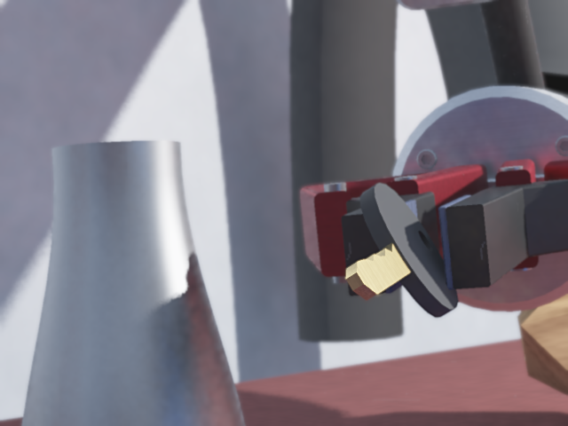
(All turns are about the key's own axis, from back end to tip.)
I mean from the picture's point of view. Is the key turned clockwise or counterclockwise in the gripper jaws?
Counterclockwise
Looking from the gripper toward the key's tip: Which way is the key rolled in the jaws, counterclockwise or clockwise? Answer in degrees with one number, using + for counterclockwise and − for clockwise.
-27
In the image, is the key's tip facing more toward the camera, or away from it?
Toward
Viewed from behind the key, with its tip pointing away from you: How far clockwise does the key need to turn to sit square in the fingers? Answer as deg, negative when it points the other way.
-27
